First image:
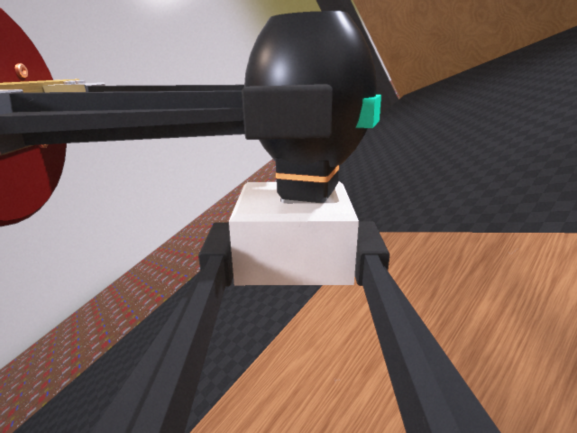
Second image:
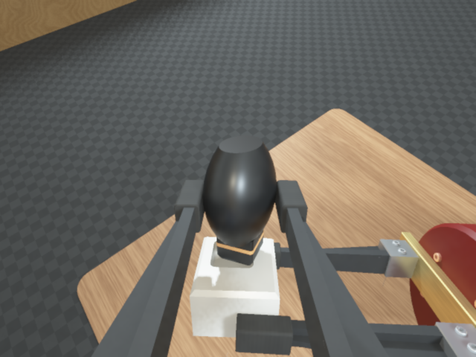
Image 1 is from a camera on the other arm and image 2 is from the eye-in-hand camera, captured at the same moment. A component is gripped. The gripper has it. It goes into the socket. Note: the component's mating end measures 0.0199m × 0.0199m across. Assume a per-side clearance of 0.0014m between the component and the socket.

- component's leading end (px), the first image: (308, 194)
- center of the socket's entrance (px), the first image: (308, 193)
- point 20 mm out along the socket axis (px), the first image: (309, 144)
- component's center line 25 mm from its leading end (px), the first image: (308, 129)
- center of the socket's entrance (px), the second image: (232, 253)
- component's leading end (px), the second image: (240, 251)
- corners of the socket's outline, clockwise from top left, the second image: (214, 240), (253, 241), (253, 268), (209, 267)
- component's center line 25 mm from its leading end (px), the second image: (240, 212)
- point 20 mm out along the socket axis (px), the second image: (232, 222)
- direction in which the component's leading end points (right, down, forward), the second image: [0.00, 0.91, 0.42]
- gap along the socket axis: 1 mm
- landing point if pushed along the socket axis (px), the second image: (240, 253)
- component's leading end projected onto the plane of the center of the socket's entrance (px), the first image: (308, 197)

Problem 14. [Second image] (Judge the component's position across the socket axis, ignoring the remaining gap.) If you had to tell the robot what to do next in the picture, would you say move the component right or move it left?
I'd say move it left.

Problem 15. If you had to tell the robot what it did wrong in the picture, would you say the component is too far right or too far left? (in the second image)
I'd say it's too far right.

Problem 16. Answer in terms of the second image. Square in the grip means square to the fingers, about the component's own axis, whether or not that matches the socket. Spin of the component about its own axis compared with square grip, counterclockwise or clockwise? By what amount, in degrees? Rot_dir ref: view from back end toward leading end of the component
21.4° clockwise

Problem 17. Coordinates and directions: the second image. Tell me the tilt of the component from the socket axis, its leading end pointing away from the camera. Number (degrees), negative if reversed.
0.8

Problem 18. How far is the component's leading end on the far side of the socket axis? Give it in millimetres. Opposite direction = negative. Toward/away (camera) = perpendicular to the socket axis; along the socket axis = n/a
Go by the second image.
-1

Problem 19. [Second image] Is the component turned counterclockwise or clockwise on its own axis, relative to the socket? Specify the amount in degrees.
19.5° clockwise

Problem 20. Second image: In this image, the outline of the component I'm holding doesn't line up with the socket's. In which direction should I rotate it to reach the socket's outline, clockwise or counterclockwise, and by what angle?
Counterclockwise, 19.5°.

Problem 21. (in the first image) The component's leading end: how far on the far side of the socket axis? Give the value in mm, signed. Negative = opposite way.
-4

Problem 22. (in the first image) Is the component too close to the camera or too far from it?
Too close
